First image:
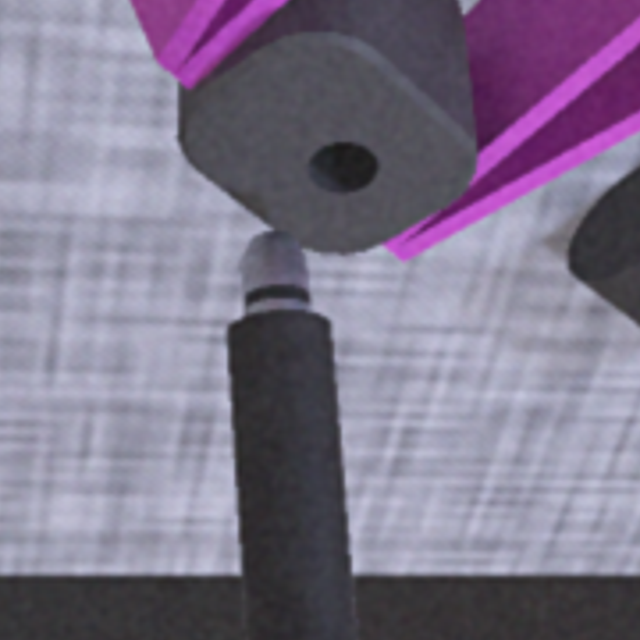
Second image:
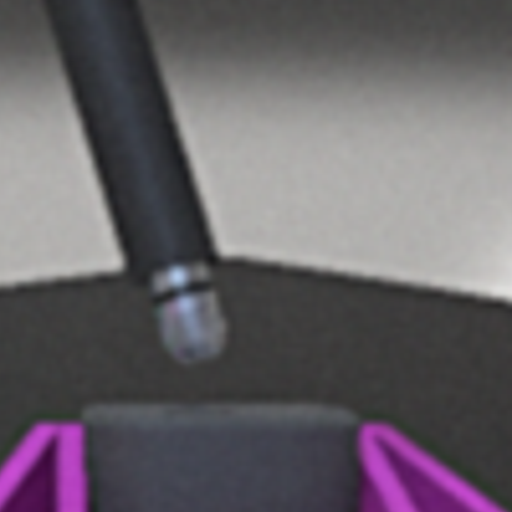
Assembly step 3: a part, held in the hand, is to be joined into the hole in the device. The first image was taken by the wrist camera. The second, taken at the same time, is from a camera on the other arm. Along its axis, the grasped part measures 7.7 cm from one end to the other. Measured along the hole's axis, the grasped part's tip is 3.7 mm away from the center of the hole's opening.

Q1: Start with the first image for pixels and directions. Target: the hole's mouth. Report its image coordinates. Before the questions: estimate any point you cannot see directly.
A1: (343, 168)

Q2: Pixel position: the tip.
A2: (272, 239)

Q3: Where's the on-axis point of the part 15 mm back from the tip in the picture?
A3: (287, 438)

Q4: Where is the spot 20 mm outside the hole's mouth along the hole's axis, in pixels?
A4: (351, 386)

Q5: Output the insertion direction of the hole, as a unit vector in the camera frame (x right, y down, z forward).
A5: [-0.02, -0.79, 0.61]

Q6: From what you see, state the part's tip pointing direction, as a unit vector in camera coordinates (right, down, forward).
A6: [-0.07, -0.94, 0.32]

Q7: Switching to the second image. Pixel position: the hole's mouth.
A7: (197, 410)

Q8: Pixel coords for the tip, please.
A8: (201, 356)

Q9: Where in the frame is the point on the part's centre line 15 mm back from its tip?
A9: (145, 176)

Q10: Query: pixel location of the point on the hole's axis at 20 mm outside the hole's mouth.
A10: (198, 139)

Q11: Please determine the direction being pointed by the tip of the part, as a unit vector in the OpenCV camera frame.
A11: [0.28, 0.95, -0.10]

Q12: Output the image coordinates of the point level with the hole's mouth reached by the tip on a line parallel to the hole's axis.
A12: (200, 405)

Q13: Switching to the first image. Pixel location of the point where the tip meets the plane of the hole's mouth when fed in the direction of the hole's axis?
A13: (272, 202)

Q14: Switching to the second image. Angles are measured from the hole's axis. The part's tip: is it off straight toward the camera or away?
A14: Toward, by 8°.

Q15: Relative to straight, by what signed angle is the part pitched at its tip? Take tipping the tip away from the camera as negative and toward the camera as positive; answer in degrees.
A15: +8°

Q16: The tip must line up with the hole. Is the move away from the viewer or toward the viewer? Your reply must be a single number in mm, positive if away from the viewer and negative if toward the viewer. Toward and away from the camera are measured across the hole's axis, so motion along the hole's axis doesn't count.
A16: -6

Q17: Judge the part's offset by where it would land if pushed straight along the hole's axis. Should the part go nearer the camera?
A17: Yes

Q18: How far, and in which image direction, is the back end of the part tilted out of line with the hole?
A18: 17° to the left

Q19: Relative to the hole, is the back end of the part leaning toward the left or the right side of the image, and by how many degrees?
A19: Toward the left side, 17 degrees

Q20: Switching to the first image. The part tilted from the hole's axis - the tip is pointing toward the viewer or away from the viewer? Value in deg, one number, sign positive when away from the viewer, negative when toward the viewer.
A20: -19

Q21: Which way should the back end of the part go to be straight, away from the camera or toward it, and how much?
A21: Toward the camera, 19 degrees.
